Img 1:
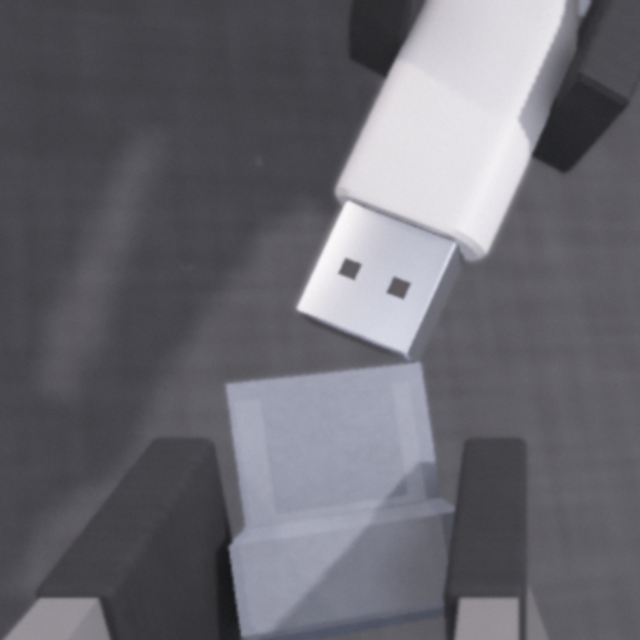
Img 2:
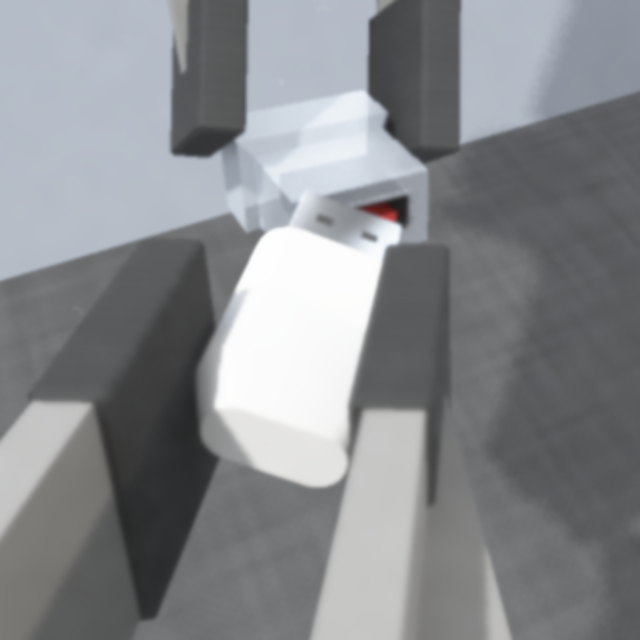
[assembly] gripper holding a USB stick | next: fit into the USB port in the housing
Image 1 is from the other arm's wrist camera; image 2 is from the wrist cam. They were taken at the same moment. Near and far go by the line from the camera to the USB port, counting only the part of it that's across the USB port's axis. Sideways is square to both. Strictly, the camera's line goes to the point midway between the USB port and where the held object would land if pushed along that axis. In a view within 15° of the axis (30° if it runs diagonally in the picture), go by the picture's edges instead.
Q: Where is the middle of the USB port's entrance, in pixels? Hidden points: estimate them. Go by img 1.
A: [324, 382]
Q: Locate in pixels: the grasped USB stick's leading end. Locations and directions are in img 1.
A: [356, 339]
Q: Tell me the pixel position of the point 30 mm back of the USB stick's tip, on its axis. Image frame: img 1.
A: [481, 67]
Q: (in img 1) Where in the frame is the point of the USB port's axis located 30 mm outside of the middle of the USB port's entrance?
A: [282, 88]
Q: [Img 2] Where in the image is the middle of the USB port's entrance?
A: [363, 222]
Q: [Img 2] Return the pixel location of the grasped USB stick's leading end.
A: [348, 223]
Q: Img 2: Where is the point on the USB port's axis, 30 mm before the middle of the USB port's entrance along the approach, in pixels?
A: [489, 360]
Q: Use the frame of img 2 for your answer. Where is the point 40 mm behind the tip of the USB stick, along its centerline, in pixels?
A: [277, 439]
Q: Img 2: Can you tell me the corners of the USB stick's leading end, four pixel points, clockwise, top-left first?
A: [305, 188], [402, 225], [389, 256], [293, 220]
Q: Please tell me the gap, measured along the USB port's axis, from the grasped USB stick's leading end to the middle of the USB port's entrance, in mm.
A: 3.4 mm
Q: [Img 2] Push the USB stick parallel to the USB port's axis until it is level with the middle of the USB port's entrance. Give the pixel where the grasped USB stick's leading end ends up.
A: [336, 210]
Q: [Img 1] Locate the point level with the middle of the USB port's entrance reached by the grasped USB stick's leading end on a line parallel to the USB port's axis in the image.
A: [361, 373]
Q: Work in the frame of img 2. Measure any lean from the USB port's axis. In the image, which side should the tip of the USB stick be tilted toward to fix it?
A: Left
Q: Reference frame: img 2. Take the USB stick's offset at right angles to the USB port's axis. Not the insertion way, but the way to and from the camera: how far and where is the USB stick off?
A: 4.2 mm too close to the camera
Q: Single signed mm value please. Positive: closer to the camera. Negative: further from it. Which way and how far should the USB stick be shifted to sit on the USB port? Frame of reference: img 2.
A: -4.2
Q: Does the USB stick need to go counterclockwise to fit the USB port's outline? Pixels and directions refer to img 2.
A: Yes
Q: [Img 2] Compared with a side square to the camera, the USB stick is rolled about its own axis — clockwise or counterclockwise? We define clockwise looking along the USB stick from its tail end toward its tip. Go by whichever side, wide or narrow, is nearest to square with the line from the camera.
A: Clockwise
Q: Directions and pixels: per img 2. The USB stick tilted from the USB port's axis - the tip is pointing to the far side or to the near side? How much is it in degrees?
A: Far side, 23 deg
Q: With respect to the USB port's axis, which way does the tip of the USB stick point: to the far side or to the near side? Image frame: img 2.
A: Far side
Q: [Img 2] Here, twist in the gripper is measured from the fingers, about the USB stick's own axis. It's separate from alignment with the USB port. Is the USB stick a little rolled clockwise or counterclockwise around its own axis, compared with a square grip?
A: Clockwise
